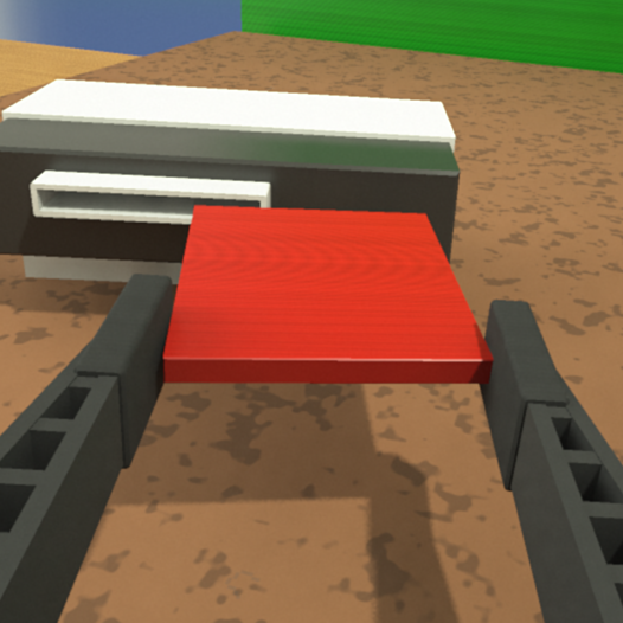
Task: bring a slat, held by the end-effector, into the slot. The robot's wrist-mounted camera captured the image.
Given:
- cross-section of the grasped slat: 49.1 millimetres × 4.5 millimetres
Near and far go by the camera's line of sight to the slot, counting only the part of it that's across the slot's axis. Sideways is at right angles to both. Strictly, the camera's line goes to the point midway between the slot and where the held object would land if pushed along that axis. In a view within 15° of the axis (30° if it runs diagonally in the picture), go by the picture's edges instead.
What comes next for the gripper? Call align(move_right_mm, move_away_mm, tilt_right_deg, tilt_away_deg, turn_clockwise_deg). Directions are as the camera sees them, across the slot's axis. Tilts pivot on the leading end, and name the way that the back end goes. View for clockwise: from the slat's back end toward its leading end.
align(-33.2, 16.9, -6, 1, -2)
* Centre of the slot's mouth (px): [149, 205]
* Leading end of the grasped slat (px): [312, 219]
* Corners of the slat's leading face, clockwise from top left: [194, 205], [425, 213], [422, 232], [195, 224]
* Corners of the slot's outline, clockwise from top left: [36, 188], [260, 200], [260, 222], [39, 210]
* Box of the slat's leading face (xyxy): [194, 205, 425, 232]
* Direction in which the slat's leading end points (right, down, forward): [-0.13, -0.46, 0.88]
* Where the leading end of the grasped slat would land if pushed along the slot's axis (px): [314, 201]
